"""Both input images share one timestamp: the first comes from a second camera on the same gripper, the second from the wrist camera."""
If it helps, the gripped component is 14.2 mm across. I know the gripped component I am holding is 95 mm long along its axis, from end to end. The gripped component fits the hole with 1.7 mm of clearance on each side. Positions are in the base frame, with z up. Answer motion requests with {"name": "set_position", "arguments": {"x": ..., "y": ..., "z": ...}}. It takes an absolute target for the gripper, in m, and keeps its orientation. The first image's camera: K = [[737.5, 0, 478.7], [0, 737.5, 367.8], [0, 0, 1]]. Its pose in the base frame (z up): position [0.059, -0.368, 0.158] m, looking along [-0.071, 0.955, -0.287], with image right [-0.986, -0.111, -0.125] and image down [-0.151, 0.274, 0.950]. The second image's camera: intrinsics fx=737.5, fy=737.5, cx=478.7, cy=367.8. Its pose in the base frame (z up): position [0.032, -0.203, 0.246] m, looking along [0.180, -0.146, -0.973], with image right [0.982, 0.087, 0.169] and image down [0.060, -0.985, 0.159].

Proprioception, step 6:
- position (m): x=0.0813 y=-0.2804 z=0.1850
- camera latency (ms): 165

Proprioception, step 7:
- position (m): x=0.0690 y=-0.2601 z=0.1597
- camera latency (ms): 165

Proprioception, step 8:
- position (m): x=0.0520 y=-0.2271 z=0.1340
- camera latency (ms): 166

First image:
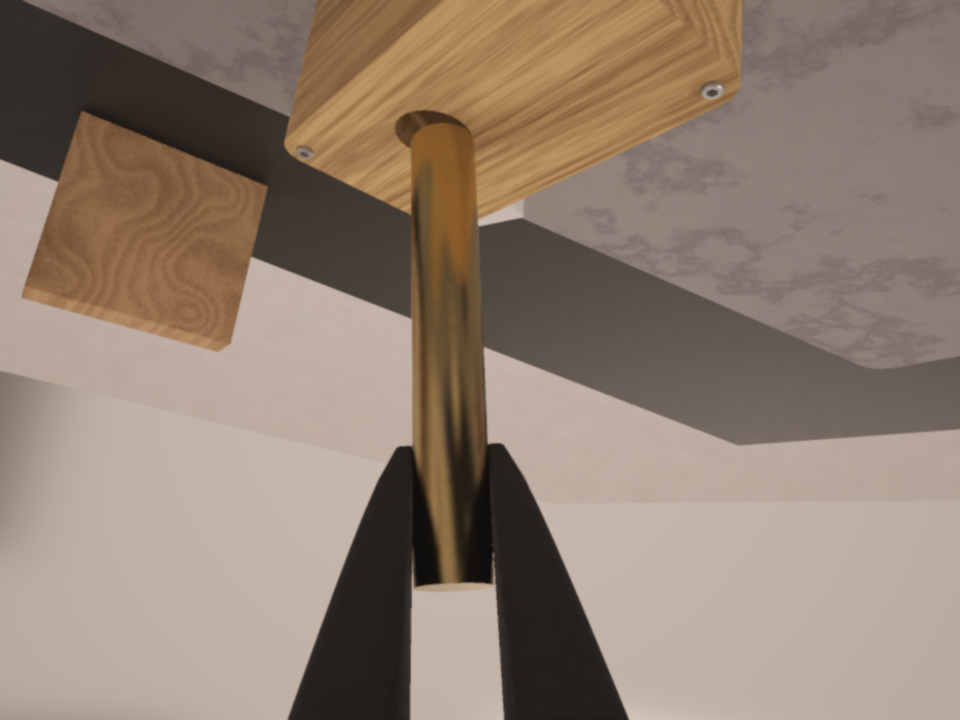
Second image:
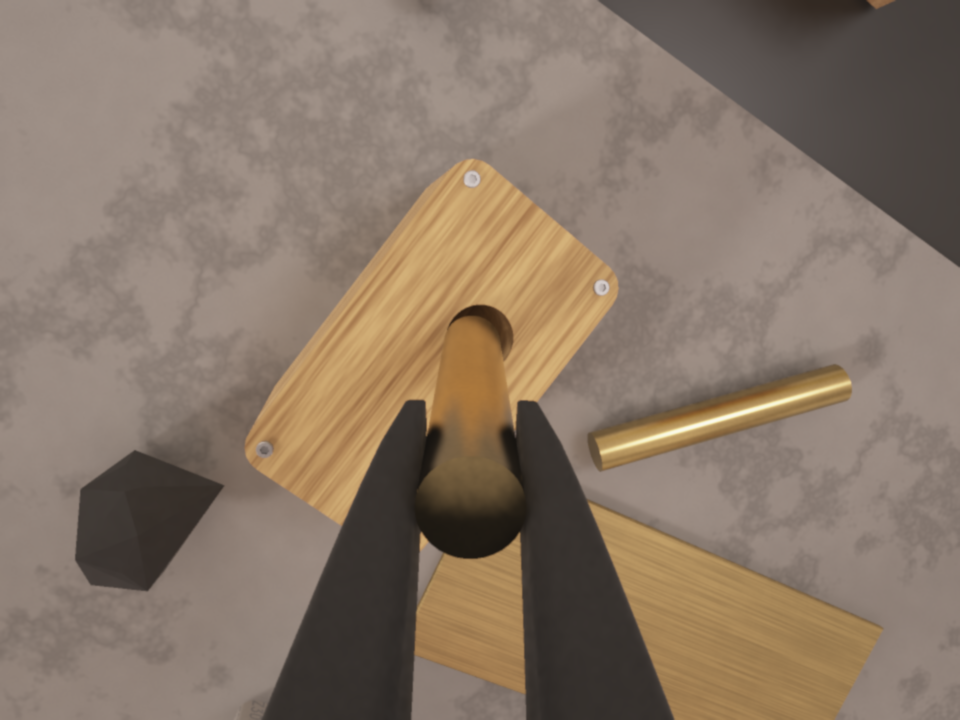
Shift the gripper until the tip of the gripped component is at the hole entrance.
{"name": "set_position", "arguments": {"x": 0.0544, "y": -0.2260, "z": 0.1312}}
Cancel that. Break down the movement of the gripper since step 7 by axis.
x=-0.0170 y=0.0330 z=-0.0257
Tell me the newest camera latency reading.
166 ms
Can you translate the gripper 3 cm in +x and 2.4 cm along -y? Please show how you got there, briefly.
Now at x=0.0520 y=-0.2271 z=0.1340
Move by x=0.0300 y=-0.0240 z=0.0000
x: 0.0520 + 0.0300 = 0.0820
y: -0.2271 - 0.0240 = -0.2511
z: 0.1340 + 0.0000 = 0.1340
Answer: {"name": "set_position", "arguments": {"x": 0.0820, "y": -0.2511, "z": 0.1340}}
